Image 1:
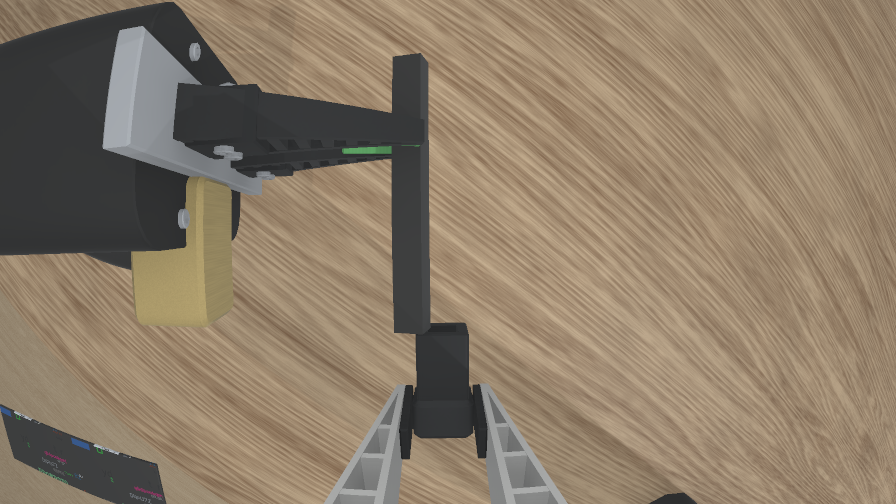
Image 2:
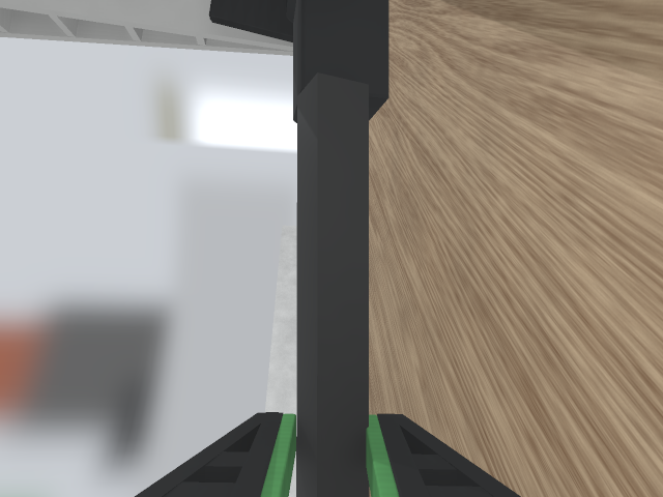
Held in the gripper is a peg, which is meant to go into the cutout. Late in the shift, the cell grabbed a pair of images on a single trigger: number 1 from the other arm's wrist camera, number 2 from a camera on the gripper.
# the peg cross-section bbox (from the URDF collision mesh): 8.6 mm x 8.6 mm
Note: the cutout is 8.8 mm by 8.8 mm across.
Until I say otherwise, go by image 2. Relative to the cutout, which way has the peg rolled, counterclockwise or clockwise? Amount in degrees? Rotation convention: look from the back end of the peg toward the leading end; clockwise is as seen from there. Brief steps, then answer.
Across its leading end, its midline runs from (306, 85) to (354, 95)
Matched to the cutout, that would run from (305, 88) to (357, 92)
So it's rolled about 14° clockwise
So: Clockwise, 14°

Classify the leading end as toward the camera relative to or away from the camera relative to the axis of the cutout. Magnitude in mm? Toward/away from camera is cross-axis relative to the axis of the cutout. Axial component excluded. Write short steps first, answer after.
Image 2: leading end at (331, 90), cutout at (337, 111)
Image 1: leading end at (412, 330), cutout at (442, 328)
Let g be the gap along the axis, d the offset away from image 2's camera, and s the offset to the right in image 2
s ≈ -1.0 mm
In image 2 it looks -3.2 mm out along the axis: 0.93 g + 0.37 d = -3.2
In image 1 it looks -8.6 mm across the axis (right is positive): 0.98 d - 0.21 s = -8.6
Solving: g = 0.1 mm, d = -9.0 mm
So: Toward, 9.0 mm

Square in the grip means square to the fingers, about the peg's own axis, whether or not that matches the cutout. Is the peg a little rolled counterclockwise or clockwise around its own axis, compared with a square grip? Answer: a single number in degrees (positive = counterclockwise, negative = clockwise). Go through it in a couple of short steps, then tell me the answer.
Across its leading end, its midline runs from (306, 85) to (354, 95)
Square in the fingers, that would run from (304, 90) to (358, 90)
So it's rolled about 26° clockwise
So: -26

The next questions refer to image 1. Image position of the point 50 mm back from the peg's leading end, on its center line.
(410, 158)

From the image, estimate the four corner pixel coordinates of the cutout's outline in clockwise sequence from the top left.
(427, 324), (456, 324), (457, 331), (426, 331)

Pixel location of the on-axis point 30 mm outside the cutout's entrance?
(440, 228)

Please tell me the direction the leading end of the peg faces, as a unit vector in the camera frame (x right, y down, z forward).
[0.01, 1.00, 0.06]

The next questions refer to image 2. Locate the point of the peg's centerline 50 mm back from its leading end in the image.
(331, 402)

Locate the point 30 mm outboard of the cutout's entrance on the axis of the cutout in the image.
(337, 271)

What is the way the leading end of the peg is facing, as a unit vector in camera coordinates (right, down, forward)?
[0.00, -1.00, 0.02]

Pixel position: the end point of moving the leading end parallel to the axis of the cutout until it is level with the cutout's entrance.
(331, 89)

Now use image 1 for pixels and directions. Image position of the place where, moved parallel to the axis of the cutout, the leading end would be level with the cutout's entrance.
(412, 330)

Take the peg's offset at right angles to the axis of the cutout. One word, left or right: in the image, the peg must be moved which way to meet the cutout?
right
